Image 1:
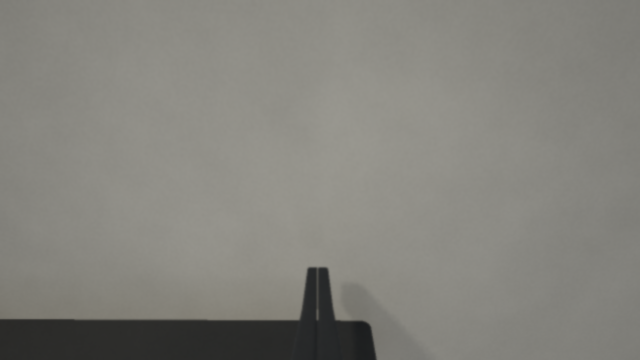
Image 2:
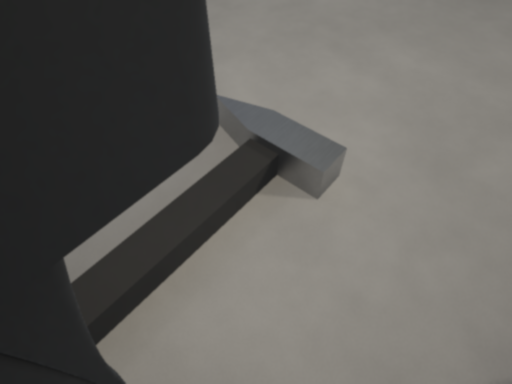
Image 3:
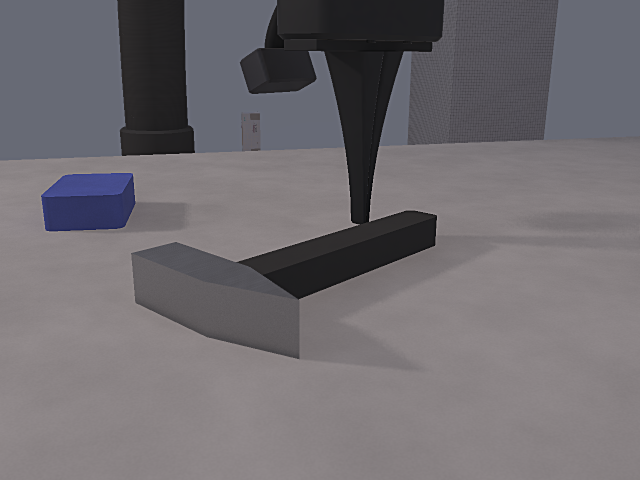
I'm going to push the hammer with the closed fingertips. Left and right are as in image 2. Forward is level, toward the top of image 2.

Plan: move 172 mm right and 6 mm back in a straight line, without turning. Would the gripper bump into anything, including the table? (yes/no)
yes
